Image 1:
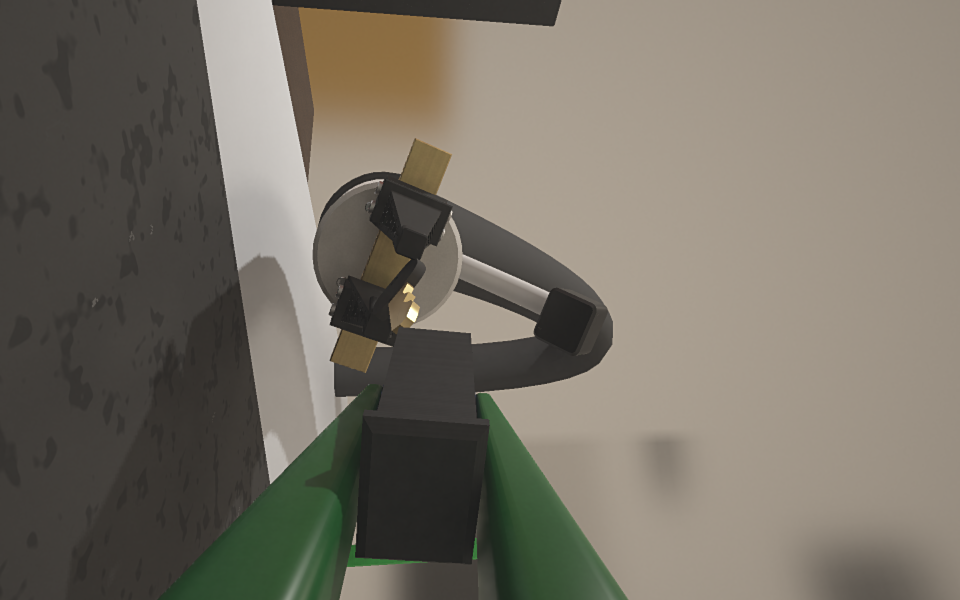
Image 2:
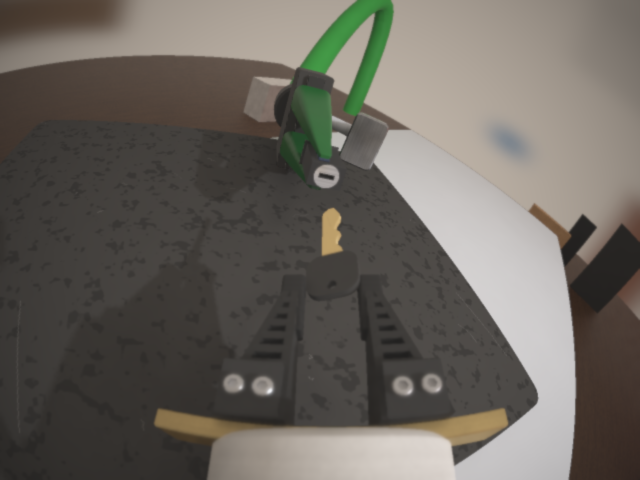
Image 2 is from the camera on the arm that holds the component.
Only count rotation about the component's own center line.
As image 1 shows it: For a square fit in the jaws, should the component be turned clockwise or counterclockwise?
Counterclockwise
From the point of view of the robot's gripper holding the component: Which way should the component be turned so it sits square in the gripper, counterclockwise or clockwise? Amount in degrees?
Clockwise, 18 degrees
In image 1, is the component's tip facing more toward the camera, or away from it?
Toward
